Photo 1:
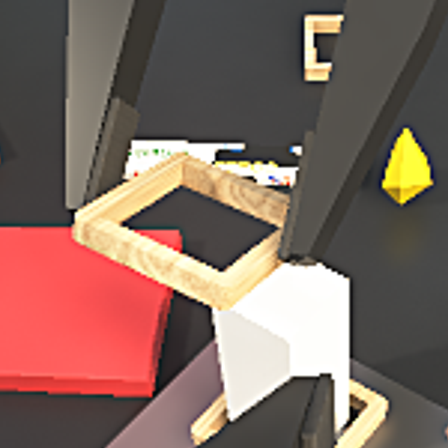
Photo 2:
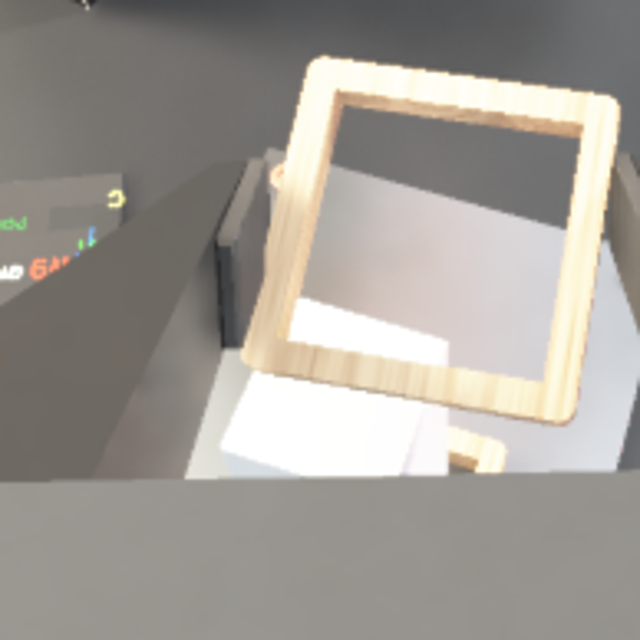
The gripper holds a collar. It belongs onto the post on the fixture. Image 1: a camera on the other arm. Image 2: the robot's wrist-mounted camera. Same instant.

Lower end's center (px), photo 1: (198, 236)
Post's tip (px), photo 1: (279, 287)
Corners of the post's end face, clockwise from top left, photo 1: (210, 296), (270, 239), (347, 278), (288, 340)
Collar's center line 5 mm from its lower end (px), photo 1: (200, 214)
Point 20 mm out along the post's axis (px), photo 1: (274, 220)
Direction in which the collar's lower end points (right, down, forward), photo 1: [-0.23, 0.81, 0.54]
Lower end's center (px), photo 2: (439, 240)
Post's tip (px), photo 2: (336, 393)
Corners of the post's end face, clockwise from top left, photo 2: (289, 295), (446, 342), (388, 502), (220, 447)
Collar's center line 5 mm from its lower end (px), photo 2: (434, 229)
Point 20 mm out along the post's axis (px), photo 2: (323, 319)
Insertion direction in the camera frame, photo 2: [0.00, 0.61, 0.79]
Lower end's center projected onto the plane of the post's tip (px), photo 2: (440, 322)
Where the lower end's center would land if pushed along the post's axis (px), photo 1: (208, 306)

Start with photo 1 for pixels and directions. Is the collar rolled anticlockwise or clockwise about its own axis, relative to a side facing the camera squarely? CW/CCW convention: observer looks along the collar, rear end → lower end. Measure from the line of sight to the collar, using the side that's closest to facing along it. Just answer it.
Clockwise

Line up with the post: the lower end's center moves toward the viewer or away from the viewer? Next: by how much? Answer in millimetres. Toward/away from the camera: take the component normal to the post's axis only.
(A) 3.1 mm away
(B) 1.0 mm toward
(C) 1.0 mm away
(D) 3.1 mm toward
A

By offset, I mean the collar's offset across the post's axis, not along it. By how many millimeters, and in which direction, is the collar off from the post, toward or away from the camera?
3.1 mm toward the camera

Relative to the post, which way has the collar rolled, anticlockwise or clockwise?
Anticlockwise

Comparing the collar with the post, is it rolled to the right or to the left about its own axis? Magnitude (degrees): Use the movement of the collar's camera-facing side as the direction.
Right, 7 degrees

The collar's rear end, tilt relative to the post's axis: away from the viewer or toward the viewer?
Away

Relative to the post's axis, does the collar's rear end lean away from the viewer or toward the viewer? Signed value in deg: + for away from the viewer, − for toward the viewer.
11

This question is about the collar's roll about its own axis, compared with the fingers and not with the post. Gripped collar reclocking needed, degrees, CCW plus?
+12°

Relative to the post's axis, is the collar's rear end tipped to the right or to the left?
Right

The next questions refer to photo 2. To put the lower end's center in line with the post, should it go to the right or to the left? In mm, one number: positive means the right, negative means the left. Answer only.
-13.6

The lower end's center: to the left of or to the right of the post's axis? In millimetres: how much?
Right, 13.6 mm
